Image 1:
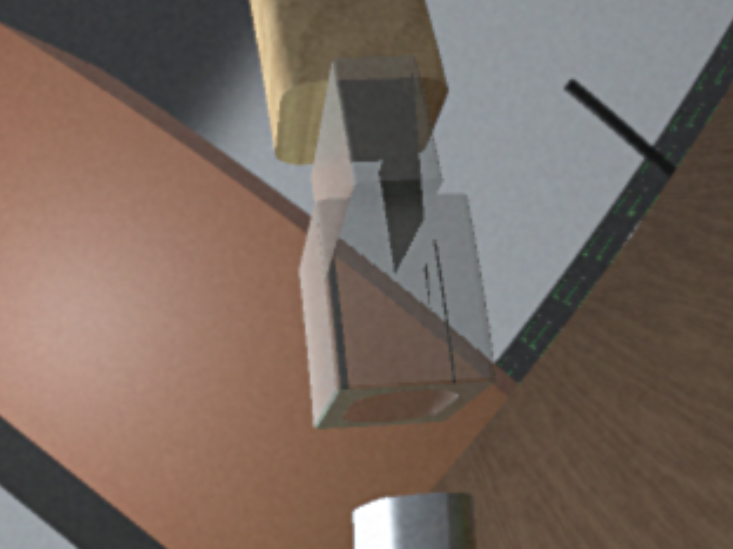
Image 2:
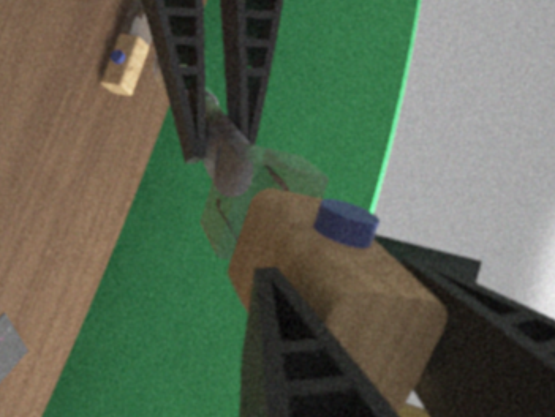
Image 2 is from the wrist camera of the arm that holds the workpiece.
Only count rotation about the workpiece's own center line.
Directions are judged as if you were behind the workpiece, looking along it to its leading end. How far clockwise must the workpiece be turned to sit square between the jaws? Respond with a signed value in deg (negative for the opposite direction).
-12
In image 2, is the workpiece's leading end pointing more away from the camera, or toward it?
Away
